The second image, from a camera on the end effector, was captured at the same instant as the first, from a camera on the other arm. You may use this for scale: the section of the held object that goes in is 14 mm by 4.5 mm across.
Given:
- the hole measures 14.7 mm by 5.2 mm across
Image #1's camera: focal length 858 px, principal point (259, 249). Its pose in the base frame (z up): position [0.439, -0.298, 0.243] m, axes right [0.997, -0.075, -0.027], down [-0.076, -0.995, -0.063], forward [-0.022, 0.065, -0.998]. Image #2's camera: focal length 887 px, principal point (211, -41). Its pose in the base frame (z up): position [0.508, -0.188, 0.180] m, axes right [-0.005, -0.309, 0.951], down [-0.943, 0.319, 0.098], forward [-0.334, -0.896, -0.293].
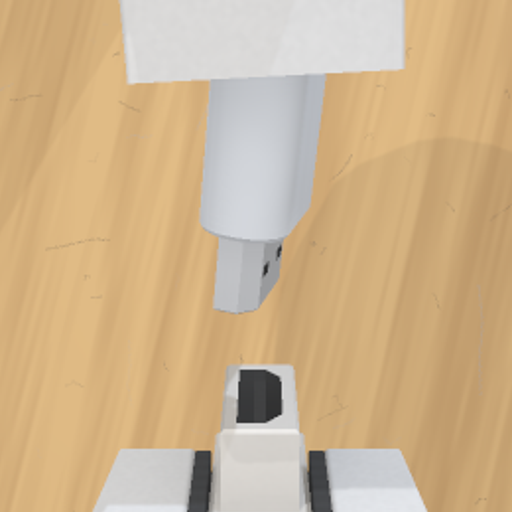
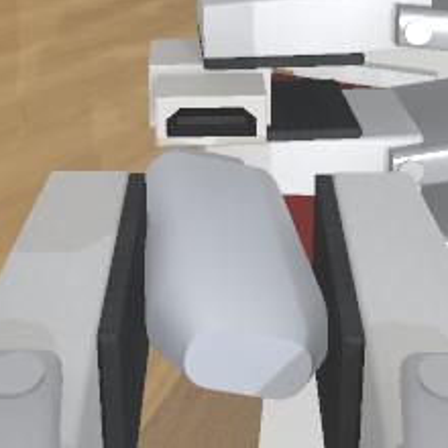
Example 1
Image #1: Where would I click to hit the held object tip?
(249, 291)
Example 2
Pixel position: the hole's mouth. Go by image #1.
(259, 394)
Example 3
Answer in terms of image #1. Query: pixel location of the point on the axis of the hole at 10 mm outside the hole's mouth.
(259, 313)
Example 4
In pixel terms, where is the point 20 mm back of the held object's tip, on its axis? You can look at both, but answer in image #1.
(267, 119)
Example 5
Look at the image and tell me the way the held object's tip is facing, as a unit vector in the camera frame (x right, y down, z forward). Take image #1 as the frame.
[-0.10, 0.94, 0.34]
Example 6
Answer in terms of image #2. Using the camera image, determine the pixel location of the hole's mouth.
(211, 122)
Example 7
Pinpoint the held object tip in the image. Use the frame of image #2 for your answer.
(205, 165)
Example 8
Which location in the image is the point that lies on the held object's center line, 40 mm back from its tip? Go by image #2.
(237, 314)
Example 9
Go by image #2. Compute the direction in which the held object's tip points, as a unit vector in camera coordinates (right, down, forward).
[-0.09, -0.16, 0.98]
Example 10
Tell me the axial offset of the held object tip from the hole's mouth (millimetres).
12.3 mm
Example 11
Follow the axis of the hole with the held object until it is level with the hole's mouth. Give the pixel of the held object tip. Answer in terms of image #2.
(204, 128)
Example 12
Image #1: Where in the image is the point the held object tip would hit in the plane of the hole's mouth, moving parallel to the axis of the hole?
(250, 390)
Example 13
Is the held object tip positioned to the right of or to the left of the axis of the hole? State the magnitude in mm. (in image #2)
Left, 1.2 mm
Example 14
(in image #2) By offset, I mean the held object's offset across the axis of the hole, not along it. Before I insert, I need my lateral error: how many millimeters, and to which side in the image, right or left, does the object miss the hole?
1.2 mm, left
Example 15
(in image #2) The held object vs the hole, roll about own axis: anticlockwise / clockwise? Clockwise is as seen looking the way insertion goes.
Clockwise
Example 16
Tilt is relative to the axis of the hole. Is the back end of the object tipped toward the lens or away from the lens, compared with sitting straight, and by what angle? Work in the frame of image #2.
Toward the lens, 5.4°
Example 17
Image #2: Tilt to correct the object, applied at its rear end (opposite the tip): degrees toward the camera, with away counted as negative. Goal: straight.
-5.4°
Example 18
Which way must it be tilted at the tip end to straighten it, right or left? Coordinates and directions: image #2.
right
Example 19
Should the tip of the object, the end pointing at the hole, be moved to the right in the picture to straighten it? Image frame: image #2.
Yes
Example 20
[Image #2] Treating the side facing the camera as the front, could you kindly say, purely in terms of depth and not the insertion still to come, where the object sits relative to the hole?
Behind it
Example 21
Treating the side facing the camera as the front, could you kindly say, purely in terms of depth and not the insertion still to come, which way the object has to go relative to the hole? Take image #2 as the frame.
Toward the front
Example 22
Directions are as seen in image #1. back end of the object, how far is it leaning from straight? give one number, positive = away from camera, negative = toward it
-4.3°
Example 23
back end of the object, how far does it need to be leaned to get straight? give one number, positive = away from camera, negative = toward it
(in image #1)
+4.3°
